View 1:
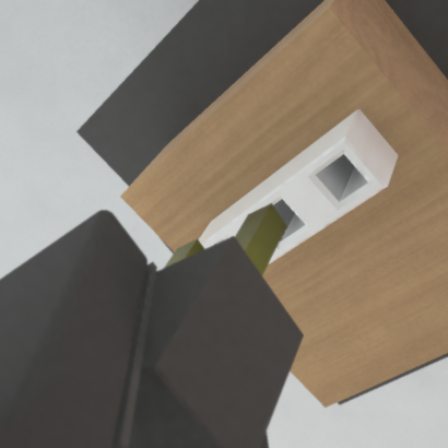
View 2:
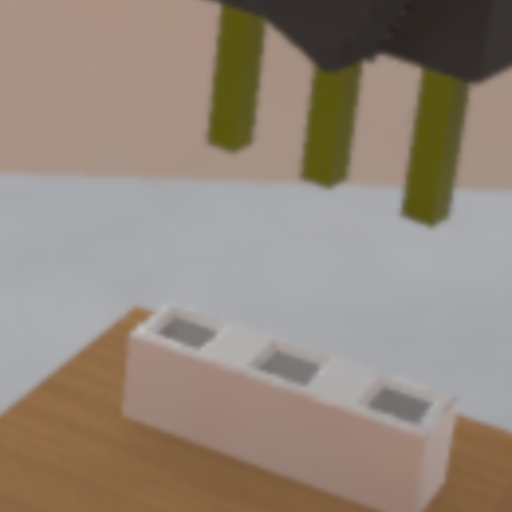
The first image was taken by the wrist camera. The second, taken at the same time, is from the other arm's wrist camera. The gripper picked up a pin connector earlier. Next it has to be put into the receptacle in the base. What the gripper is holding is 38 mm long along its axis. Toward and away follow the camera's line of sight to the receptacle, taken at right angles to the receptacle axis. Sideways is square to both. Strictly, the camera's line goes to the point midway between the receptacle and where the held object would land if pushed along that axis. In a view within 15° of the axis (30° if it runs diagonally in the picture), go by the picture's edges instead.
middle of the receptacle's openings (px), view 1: (279,223)
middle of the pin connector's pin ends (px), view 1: (195,254)
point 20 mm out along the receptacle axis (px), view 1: (239,299)
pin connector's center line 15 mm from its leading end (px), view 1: (150,322)
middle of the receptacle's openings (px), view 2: (290,363)
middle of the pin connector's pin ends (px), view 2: (323,179)
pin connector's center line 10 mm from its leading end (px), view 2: (335,90)
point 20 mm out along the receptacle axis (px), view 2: (313,188)
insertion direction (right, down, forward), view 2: [-0.06, 0.93, 0.36]
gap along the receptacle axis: 17.7 mm
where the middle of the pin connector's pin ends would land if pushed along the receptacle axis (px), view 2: (303,328)
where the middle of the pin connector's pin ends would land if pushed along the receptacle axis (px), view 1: (236,191)

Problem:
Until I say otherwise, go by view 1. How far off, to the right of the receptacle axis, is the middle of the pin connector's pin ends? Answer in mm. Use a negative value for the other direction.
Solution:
-8.0

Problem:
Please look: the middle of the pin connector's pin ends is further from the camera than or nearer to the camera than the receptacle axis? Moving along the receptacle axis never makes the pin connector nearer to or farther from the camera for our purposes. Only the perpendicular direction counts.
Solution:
nearer

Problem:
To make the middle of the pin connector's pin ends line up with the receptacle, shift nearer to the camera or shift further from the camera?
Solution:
further

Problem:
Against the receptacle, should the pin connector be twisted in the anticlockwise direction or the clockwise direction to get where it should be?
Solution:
anticlockwise
